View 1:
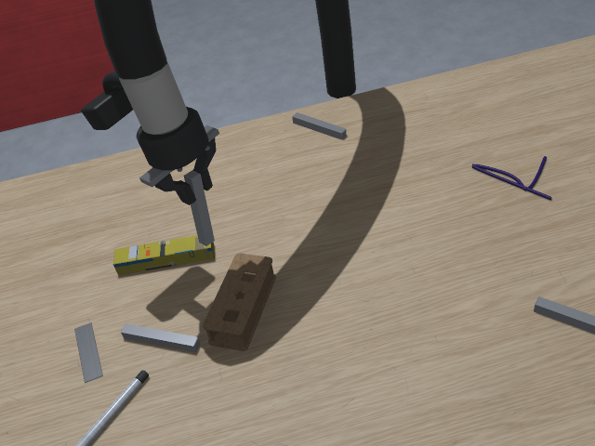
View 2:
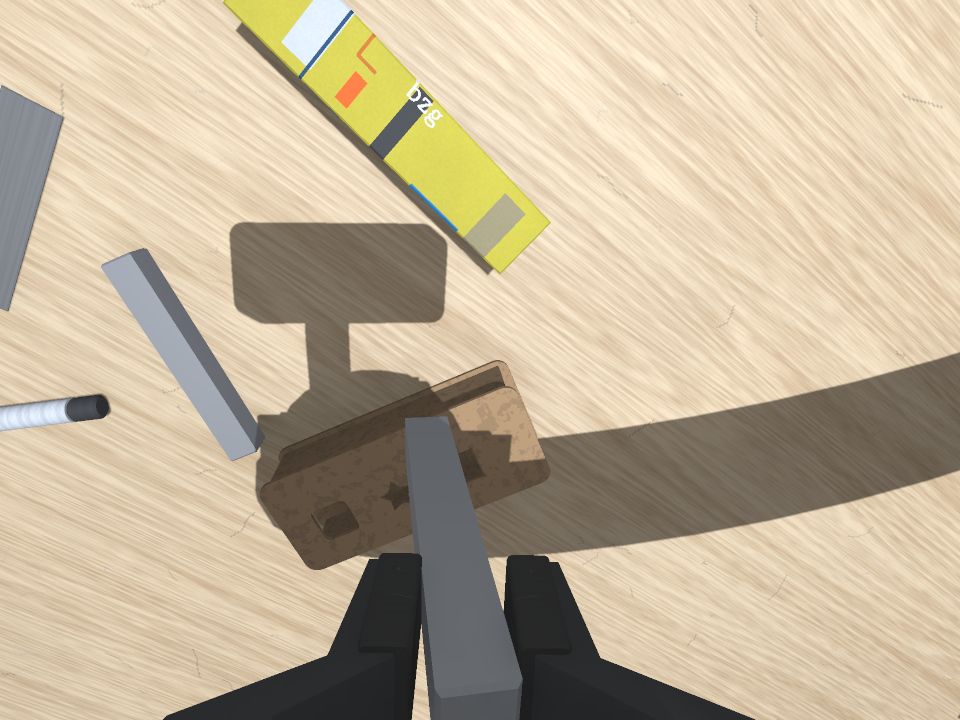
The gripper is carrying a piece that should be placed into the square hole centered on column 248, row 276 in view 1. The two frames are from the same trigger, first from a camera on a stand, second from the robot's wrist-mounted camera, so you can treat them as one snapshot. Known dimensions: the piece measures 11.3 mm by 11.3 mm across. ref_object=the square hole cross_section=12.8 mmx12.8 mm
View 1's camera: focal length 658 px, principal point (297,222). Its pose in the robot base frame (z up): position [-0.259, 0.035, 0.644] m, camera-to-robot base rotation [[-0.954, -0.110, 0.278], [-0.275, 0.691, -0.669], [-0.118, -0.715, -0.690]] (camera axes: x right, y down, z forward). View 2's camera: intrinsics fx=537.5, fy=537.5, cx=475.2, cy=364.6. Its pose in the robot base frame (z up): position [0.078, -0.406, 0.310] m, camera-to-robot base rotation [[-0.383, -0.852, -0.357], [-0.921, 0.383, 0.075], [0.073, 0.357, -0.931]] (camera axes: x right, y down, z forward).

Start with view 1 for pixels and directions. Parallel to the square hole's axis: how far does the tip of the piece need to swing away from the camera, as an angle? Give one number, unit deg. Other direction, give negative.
5
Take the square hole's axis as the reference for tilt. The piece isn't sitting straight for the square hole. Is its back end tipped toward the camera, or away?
Away
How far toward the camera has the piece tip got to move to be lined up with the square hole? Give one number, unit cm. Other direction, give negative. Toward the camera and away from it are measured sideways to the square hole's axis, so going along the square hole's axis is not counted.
2.4
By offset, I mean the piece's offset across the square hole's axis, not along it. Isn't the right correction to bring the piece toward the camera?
Yes
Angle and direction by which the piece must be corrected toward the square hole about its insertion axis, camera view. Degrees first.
25° counterclockwise
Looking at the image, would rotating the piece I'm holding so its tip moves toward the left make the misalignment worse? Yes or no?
Yes
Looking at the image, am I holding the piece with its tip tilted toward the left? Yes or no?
Yes
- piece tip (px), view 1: (207,241)
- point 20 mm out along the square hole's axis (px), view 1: (245,263)
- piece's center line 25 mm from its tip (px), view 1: (202,222)
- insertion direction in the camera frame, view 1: [0.12, 0.71, 0.69]
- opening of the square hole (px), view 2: (462,469)
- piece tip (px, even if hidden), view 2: (425,435)
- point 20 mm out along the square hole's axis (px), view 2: (464,501)
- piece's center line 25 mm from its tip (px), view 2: (434,483)
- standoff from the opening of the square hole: 4.1 cm
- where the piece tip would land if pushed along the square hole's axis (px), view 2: (427,377)
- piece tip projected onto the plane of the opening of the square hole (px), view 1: (215,269)
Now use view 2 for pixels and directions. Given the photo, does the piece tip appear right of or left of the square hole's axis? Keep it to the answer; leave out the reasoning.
left
